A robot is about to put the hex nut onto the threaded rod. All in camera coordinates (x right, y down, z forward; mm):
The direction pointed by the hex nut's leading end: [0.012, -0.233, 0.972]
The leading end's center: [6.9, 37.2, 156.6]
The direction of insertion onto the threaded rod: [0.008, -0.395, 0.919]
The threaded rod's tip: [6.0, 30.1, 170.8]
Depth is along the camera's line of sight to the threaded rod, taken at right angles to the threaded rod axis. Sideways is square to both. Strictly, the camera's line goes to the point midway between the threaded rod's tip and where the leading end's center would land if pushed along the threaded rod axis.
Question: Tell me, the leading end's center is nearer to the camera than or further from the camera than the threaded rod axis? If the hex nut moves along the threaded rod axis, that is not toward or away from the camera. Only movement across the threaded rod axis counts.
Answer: further
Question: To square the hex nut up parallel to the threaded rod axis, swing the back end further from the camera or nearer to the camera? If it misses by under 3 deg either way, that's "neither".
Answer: further
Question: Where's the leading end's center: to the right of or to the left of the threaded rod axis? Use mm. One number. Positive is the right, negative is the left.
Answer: 0.9
